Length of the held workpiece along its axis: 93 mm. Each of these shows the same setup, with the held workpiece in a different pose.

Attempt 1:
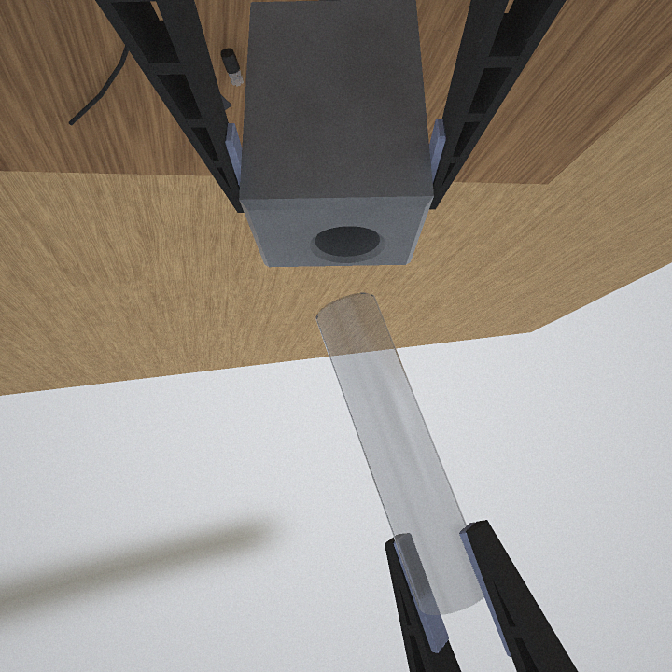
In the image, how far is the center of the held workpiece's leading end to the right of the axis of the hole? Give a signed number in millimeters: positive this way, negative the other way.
-1.5
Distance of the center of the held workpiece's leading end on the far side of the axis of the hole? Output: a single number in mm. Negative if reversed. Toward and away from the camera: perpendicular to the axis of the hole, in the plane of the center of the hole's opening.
2.3
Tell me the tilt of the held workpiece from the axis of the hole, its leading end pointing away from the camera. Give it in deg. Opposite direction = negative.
-1.8
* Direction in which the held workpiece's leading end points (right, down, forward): [-0.33, -0.91, 0.25]

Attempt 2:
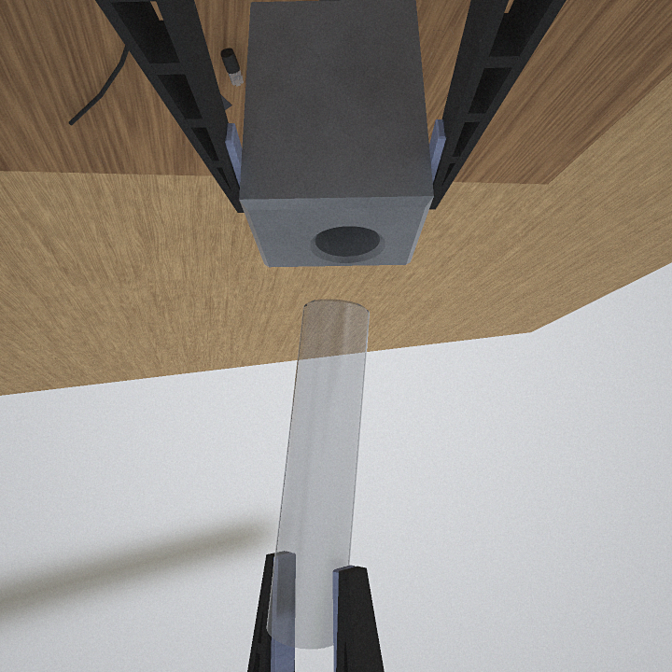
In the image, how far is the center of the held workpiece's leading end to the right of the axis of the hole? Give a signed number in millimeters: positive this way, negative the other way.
-4.0
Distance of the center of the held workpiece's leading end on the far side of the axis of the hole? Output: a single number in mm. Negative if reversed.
-4.4
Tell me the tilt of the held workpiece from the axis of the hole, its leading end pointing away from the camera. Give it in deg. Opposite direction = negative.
-4.1
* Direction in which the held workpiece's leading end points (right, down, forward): [0.09, -0.97, 0.21]

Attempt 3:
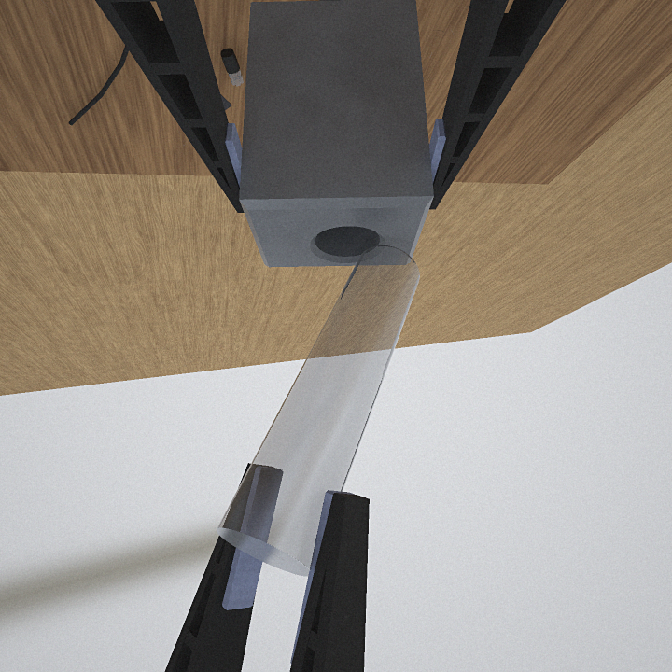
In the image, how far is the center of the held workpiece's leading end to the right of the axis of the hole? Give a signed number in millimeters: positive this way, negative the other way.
13.8
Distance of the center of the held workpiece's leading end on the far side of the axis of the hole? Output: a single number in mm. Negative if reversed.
-1.3
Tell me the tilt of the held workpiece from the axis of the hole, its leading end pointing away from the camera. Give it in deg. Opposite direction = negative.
25.6
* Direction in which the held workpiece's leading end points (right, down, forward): [0.35, -0.72, 0.60]

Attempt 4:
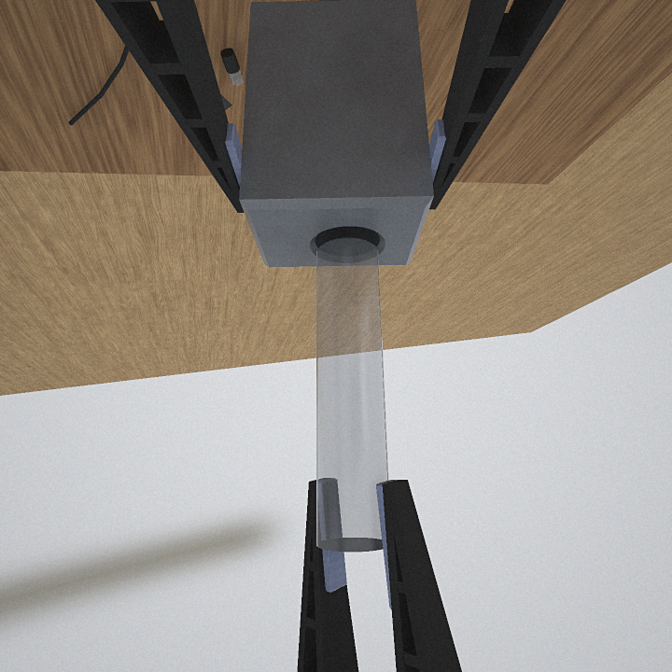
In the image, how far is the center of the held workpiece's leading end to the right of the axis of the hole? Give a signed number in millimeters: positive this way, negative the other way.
-0.2
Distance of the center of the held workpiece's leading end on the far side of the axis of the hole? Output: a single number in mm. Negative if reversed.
-0.2
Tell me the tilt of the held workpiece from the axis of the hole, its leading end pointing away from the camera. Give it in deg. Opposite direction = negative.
0.0
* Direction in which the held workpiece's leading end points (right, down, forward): [-0.01, -0.96, 0.28]
